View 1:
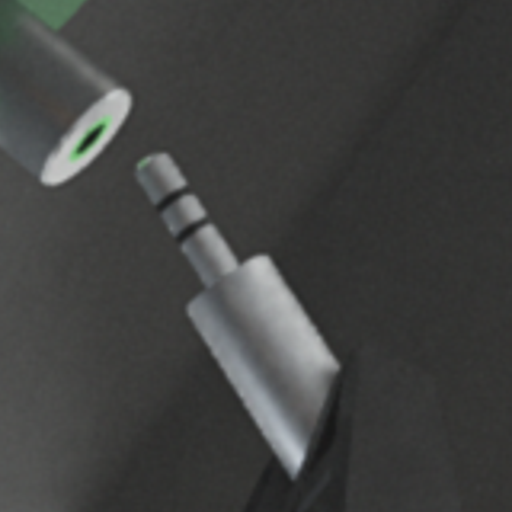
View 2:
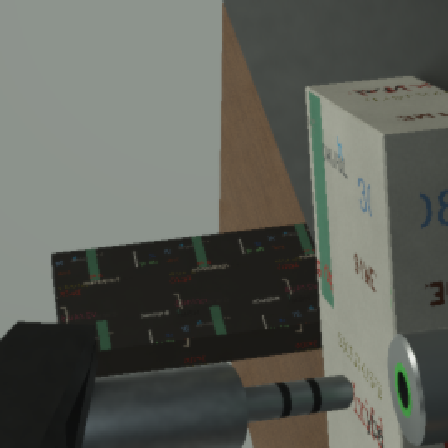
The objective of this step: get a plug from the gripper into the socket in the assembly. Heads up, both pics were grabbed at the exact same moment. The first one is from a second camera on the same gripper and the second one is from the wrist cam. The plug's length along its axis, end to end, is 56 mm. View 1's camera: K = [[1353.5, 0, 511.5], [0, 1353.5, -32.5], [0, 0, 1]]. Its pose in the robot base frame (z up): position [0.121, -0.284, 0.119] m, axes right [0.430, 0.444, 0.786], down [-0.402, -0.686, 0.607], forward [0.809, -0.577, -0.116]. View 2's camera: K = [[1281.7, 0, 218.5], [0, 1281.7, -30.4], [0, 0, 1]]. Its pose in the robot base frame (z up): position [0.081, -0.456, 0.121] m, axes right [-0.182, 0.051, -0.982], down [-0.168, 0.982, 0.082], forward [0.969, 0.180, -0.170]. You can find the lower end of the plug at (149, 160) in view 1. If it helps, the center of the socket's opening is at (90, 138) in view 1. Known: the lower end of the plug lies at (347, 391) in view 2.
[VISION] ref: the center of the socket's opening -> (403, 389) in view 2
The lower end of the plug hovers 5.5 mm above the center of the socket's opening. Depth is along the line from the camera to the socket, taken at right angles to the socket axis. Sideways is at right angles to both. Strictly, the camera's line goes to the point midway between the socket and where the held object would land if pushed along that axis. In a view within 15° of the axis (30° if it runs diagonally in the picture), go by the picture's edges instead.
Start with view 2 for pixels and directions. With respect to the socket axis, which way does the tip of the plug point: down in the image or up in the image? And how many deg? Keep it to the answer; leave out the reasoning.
0 degrees

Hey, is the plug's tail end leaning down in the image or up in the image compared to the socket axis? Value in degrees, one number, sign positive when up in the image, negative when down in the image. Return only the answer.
0

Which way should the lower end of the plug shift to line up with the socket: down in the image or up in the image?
down

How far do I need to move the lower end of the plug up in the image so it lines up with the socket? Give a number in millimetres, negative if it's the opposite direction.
-0.7

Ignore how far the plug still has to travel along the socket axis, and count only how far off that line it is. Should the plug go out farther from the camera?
No

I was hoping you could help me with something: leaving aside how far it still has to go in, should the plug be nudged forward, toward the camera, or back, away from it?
forward

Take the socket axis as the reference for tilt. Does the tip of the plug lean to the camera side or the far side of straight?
It leans to the far side, by 17°.
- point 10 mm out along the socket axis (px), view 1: (170, 204)
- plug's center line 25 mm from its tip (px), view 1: (291, 383)
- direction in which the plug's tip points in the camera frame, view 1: [-0.58, -0.78, 0.22]
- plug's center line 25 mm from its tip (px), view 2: (127, 420)
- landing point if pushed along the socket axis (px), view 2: (397, 384)
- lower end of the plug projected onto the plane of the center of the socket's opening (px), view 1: (106, 125)

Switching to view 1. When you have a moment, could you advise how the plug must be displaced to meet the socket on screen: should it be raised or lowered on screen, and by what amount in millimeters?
Lowered, 1.9 mm

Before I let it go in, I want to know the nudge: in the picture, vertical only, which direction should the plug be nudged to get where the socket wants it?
Down
